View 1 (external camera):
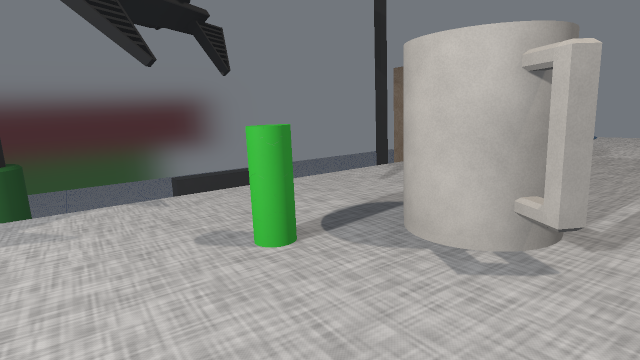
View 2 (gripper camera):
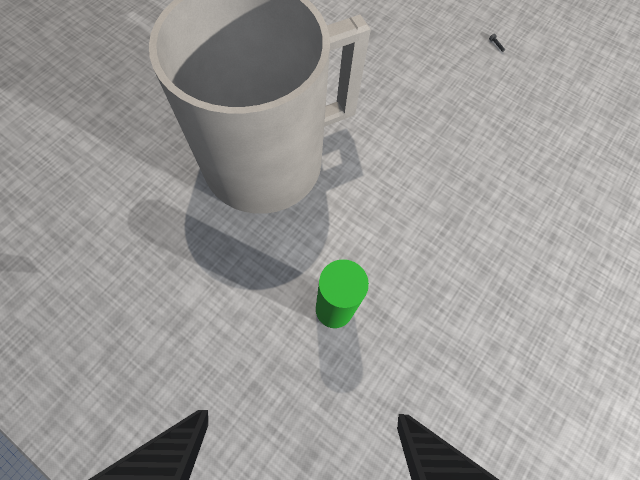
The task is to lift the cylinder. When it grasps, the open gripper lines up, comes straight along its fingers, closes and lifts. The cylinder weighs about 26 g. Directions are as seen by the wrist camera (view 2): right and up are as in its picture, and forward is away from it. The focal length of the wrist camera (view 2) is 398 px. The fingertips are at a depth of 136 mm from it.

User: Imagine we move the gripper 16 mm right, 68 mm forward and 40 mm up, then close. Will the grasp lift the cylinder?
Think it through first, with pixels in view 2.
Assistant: Open fingertips: (277, 280) and (403, 284)
Their height above the table: 50 mm
Way in: clear.
The fingers overlap it by 19 mm from their tips.
Width at the pads: 23 mm
Once gripped, the pads press on it head-on.
Weight: about 26 g
Center of mass: (338, 297)
The pads can hold that.
Answer: Yes.
